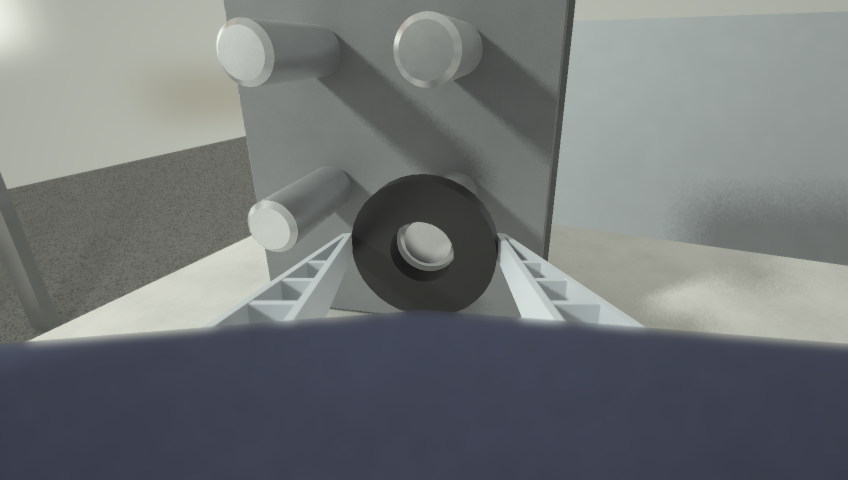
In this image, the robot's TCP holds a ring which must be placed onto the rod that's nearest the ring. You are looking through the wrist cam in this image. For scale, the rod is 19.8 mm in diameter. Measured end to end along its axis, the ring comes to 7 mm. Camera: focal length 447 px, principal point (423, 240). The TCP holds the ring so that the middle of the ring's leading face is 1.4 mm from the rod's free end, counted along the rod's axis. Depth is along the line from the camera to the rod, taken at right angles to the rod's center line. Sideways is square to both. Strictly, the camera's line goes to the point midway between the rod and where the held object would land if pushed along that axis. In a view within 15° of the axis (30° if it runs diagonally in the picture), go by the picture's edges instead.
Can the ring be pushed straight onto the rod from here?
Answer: Yes. It's lined up and straight, so guide it straight on.
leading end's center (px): (426, 243)
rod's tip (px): (427, 241)
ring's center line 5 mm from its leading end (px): (423, 249)
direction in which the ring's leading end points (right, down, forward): [0.23, -0.39, 0.89]
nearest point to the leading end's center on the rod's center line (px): (426, 243)
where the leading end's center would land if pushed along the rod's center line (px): (427, 241)
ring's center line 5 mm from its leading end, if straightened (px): (423, 249)
